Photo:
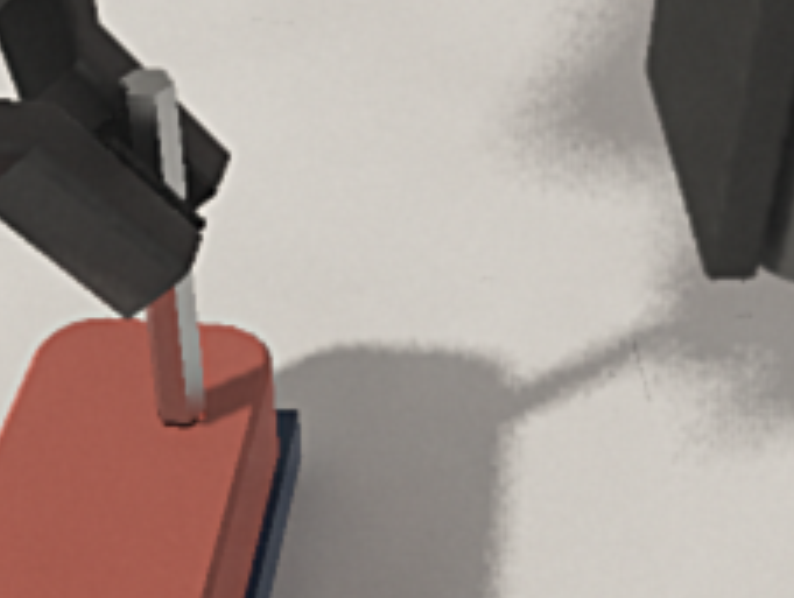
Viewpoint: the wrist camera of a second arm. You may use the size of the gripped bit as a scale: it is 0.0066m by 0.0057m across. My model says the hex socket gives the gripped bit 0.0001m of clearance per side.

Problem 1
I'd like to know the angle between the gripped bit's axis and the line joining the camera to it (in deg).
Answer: 51°

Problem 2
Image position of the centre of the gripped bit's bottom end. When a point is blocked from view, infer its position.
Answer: [181, 410]

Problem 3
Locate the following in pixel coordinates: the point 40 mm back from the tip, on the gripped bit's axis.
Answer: [153, 144]

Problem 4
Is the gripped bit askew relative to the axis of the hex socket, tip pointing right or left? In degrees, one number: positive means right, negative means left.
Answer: 0

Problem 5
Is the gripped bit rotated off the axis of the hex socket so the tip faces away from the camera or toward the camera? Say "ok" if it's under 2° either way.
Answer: ok

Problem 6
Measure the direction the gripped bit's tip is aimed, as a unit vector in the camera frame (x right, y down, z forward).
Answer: [0.06, 0.83, 0.56]

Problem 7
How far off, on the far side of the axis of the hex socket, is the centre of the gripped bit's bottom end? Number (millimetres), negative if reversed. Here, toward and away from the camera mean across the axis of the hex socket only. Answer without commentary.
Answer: -1

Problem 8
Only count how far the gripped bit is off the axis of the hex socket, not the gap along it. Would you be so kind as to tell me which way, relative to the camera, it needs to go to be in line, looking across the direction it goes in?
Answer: Away from the camera

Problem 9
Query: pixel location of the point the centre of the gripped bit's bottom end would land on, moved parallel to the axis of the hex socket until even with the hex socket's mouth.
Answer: [182, 418]

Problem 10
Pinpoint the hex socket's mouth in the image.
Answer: [182, 412]

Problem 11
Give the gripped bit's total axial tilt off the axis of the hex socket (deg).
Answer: 0°
